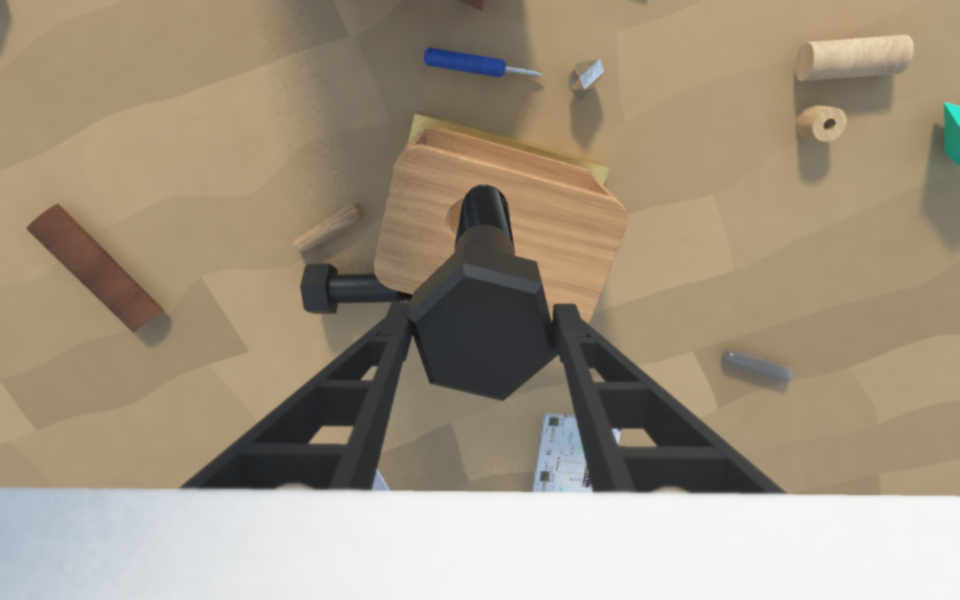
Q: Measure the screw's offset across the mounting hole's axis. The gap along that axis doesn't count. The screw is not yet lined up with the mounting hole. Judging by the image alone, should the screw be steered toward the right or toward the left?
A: Toward the left

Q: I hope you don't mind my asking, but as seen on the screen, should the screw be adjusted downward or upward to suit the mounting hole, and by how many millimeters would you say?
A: Downward, 12.7 mm
